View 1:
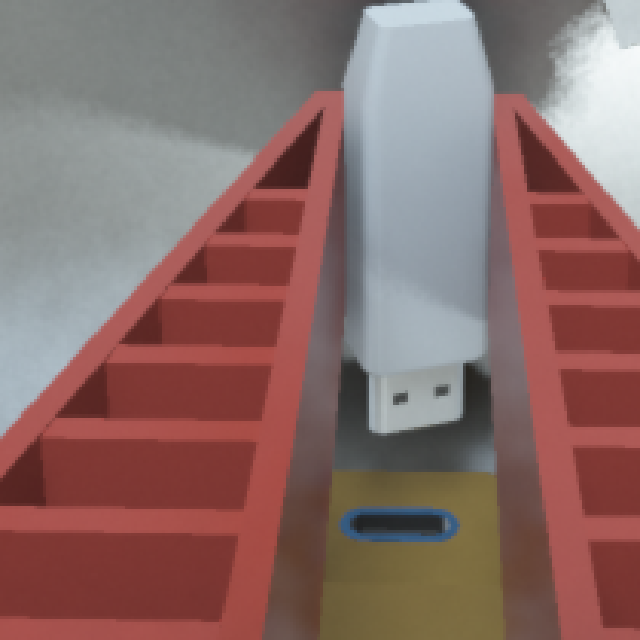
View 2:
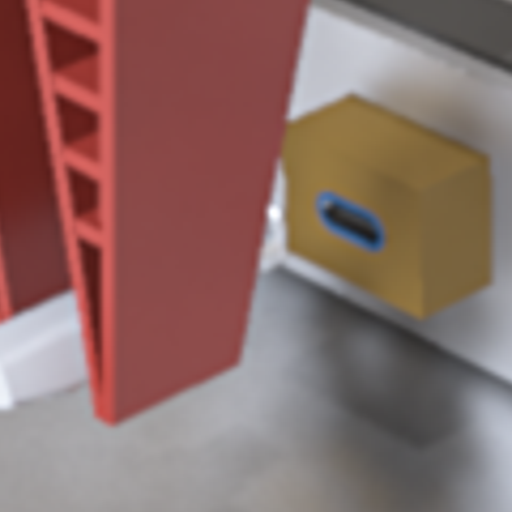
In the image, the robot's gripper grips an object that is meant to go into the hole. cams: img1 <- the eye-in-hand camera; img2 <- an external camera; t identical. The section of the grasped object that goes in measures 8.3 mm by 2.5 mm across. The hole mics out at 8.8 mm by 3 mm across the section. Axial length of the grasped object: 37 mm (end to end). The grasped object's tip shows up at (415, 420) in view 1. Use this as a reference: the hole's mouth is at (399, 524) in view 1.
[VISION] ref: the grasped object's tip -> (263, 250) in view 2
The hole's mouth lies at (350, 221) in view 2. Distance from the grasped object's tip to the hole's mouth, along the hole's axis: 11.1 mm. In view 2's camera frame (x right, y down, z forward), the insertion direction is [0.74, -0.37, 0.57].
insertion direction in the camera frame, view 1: [-0.01, 0.94, 0.35]
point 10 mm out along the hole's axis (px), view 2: (279, 255)
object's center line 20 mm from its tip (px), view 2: (114, 320)
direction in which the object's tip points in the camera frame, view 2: [0.73, -0.37, 0.57]
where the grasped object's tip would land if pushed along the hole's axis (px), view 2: (342, 213)
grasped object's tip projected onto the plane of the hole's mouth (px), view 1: (414, 528)
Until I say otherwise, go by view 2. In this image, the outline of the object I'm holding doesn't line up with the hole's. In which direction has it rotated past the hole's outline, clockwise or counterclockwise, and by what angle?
Counterclockwise, 20°.
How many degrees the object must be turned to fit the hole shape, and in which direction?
20° clockwise
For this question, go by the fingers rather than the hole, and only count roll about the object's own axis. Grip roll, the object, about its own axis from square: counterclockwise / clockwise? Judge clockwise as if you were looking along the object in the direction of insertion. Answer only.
counterclockwise
